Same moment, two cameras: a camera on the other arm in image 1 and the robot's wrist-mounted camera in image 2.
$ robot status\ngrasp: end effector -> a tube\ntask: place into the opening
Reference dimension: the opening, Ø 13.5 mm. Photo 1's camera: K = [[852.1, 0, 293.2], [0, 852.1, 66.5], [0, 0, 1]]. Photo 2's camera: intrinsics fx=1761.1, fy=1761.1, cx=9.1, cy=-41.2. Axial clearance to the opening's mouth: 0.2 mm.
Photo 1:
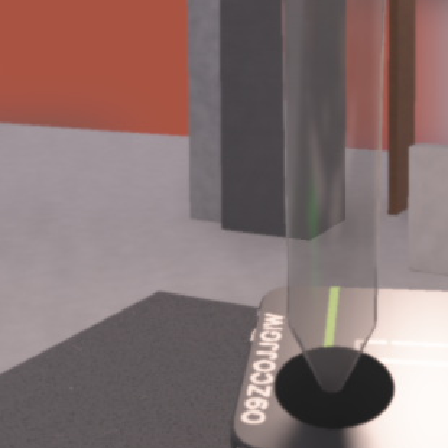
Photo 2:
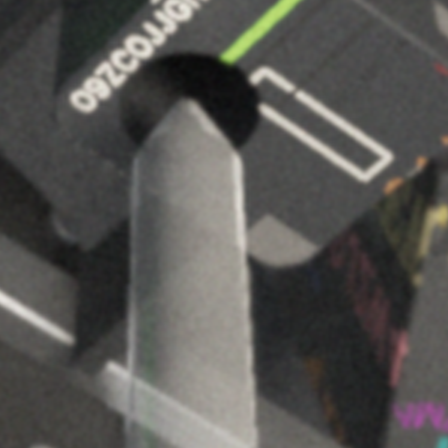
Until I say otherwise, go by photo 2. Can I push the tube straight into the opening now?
Yes. It's lined up and straight, so slide it straight in.
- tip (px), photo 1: [331, 385]
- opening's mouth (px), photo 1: [334, 384]
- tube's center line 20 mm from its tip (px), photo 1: [332, 225]
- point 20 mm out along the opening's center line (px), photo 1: [333, 225]
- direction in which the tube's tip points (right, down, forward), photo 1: [0.01, 0.94, 0.33]
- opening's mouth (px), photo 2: [189, 109]
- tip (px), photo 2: [185, 110]
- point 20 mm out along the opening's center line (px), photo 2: [190, 254]
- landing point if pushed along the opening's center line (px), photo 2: [185, 109]
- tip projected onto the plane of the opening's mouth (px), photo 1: [331, 386]

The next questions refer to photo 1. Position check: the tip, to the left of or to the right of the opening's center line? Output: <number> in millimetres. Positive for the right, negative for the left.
-0.3
